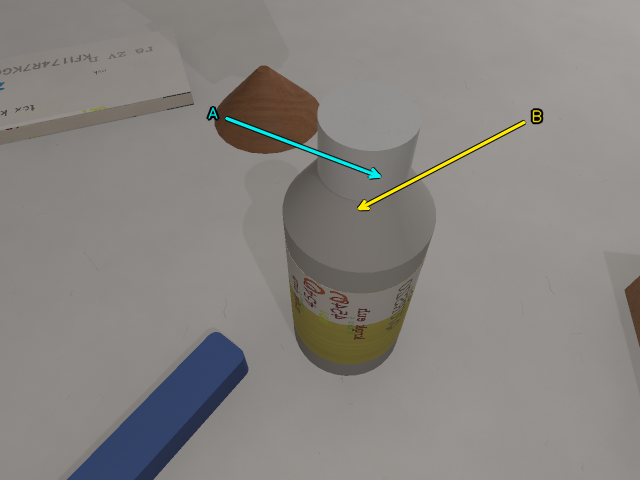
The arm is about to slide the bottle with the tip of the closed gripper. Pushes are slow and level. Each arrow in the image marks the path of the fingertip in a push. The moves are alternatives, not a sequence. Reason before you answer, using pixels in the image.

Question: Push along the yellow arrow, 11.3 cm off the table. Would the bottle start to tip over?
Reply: Center of mass: [352, 264]
Path: [523, 122] to [359, 208]
The push is 11.3 cm up, and the edge of the base is 2.6 cm past the center of mass.
Tipping takes table friction over about 0.2, and most tables have more.
Answer: Yes.

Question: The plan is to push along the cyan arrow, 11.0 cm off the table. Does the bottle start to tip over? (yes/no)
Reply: Center of mass: [352, 264]
Path: [226, 118] to [378, 176]
The push is 11.0 cm up, and the edge of the base is 2.6 cm past the center of mass.
Tipping takes table friction over about 0.2, and most tables have more.
Answer: yes
